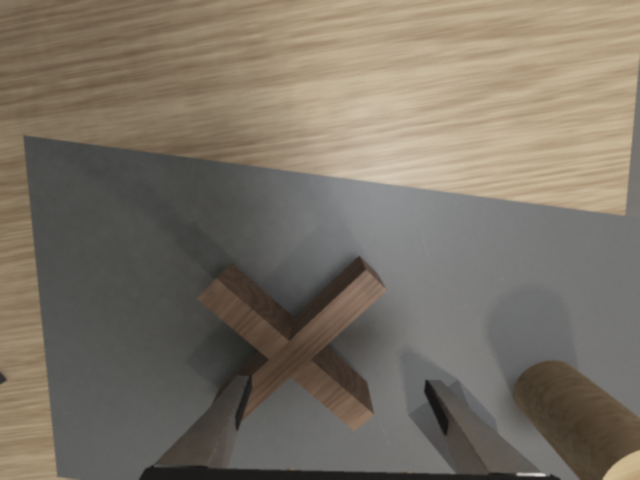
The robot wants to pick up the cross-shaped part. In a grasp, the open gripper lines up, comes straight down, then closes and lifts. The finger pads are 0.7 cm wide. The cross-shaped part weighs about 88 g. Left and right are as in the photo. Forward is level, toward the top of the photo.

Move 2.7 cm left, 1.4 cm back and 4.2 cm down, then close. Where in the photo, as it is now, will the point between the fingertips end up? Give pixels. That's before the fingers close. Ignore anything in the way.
[292, 355]

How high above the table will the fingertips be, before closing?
2.3 cm

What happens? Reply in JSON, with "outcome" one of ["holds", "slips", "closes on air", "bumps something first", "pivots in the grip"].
{"outcome": "holds"}

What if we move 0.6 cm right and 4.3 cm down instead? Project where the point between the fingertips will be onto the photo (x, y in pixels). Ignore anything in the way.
[343, 335]

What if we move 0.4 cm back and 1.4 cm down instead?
[336, 372]

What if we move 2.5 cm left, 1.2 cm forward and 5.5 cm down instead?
[296, 309]

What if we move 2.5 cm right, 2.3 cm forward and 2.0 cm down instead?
[383, 321]
